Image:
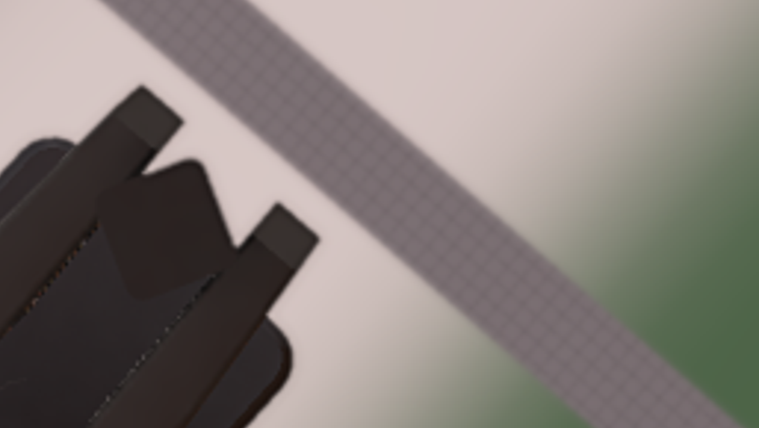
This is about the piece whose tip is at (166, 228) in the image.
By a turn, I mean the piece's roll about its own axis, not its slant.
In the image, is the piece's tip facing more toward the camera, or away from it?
Toward

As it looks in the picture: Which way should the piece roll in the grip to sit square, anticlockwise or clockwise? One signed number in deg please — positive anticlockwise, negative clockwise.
28

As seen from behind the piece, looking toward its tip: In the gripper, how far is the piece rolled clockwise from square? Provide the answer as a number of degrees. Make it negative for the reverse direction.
-28

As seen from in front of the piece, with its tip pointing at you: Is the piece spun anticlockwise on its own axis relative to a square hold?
No

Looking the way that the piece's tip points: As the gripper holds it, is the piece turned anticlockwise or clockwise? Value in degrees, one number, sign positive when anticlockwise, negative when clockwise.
28
